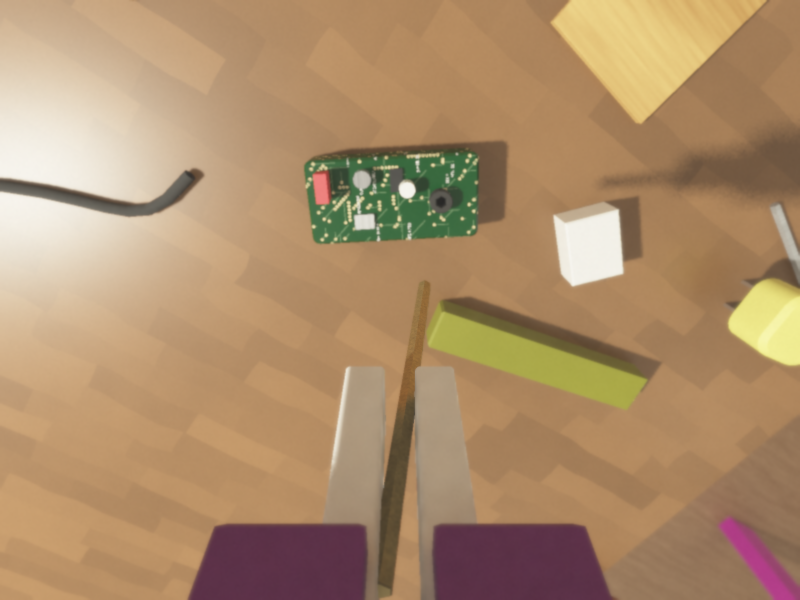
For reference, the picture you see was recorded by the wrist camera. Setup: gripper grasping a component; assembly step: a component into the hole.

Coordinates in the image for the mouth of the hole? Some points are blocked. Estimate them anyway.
(441, 202)
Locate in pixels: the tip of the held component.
(424, 285)
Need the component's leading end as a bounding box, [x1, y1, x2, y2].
[418, 279, 430, 291]
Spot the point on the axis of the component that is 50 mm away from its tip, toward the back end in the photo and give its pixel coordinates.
(406, 411)
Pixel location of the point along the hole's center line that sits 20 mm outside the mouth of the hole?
(447, 214)
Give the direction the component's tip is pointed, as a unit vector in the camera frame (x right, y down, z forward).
[0.12, -0.49, 0.86]
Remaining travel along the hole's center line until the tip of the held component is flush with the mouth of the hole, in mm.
Unclear from nearly end-on: probably 47 to 66 mm. A side view would settle it.
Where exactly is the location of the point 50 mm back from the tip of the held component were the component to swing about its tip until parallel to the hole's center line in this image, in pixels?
(443, 390)
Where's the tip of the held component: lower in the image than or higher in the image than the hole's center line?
lower
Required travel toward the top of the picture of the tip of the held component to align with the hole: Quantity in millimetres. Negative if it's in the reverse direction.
10.1
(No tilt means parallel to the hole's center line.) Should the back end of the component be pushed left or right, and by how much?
Right, 8°
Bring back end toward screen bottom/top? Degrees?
Toward screen top, 6°
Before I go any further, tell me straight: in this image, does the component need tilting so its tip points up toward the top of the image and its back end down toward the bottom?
No
